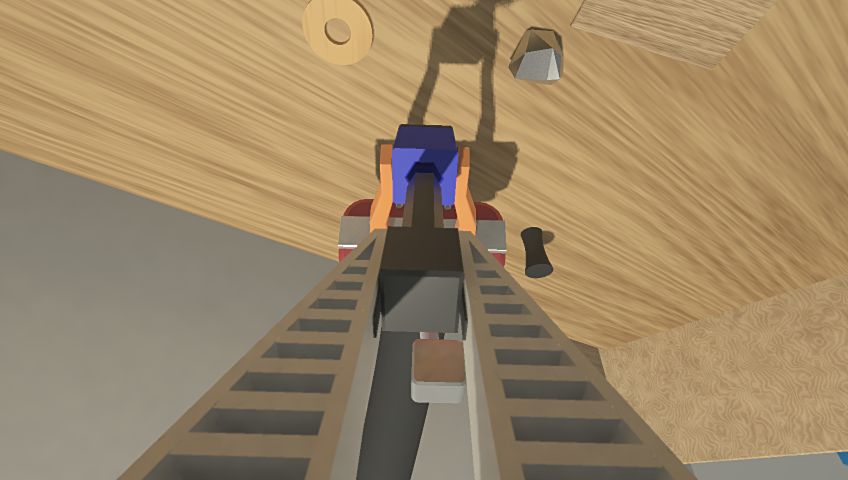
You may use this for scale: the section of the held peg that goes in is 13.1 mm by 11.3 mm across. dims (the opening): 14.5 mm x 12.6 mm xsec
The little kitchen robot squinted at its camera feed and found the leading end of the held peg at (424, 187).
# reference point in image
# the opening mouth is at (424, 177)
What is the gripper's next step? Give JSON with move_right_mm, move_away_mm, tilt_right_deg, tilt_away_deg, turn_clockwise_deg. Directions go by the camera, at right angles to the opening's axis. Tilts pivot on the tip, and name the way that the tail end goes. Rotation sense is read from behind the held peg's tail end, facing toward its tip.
{"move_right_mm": 0.0, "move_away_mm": 0.0, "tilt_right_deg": 0, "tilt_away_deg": 0, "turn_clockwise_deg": 0}
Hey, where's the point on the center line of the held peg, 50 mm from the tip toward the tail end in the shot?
(421, 260)
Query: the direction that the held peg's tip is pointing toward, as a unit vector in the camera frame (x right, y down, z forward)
[0.01, -0.52, 0.86]
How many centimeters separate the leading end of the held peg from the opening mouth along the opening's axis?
0.9 cm
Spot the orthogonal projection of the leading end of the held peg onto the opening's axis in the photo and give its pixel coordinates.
(424, 187)
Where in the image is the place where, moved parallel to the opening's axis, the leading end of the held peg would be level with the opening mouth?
(424, 177)
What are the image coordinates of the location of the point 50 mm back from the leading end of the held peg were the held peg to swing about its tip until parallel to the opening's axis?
(421, 260)
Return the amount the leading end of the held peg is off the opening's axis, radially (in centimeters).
0.0 cm
